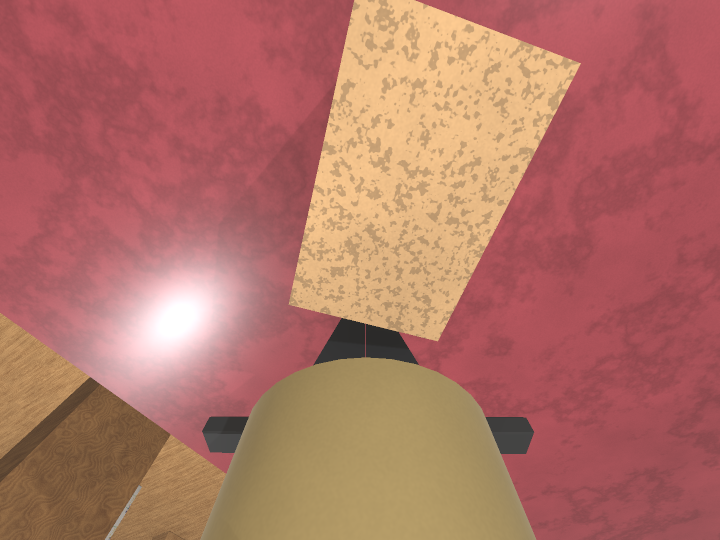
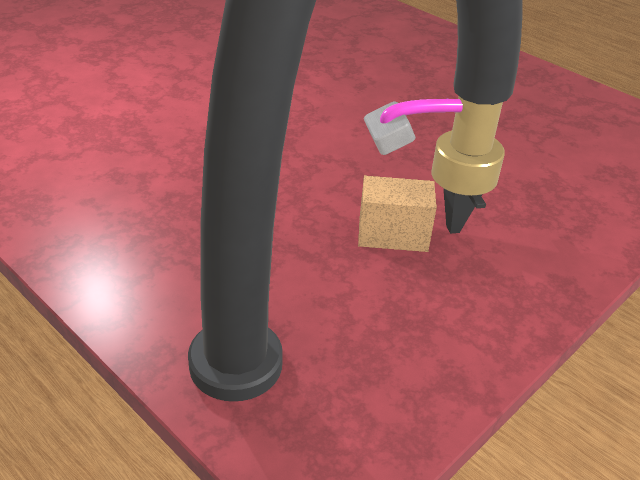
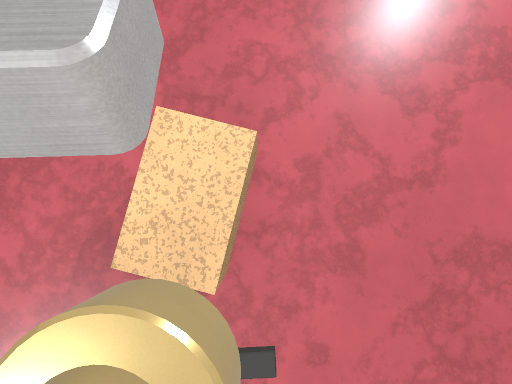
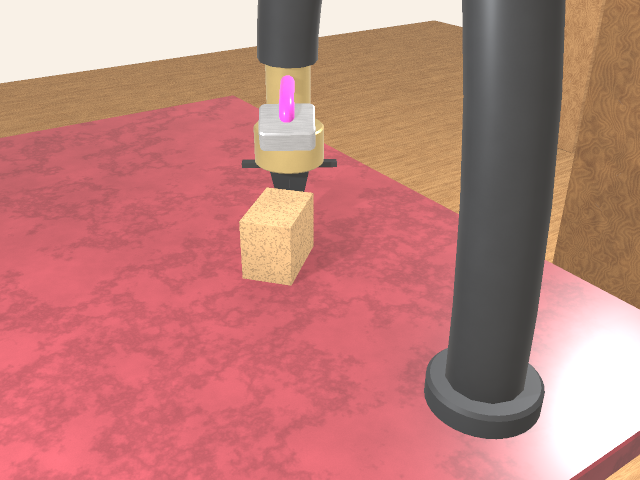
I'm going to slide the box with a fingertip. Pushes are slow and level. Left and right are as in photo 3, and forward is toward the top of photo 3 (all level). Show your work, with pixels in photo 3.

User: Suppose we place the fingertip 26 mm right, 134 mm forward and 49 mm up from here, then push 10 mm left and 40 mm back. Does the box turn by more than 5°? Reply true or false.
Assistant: Center of mass: (197, 201)
Path: (222, 79) to (202, 154)
Looking along the push, its line passes 1 mm left of the center of mass.
That leaves almost no lever to turn it.
Answer: false
